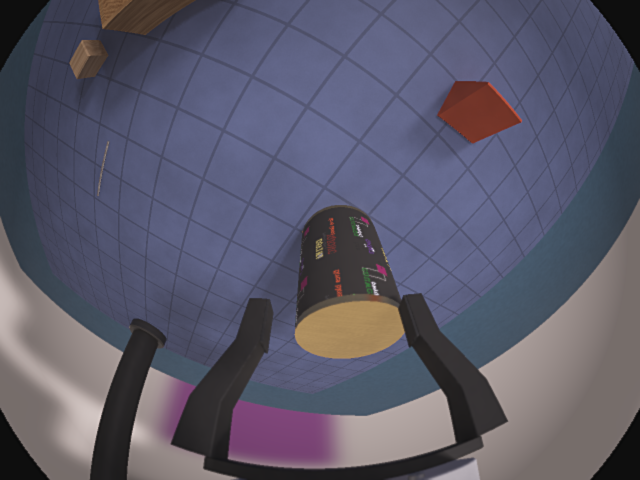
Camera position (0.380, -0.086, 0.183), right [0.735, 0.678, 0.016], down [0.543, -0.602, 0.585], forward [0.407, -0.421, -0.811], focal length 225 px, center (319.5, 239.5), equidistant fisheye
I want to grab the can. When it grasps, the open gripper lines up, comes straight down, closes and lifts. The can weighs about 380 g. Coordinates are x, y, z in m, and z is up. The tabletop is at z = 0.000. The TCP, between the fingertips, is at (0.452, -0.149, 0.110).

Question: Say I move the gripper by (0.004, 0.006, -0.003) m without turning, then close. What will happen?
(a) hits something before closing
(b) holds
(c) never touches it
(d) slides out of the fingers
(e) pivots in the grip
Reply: d
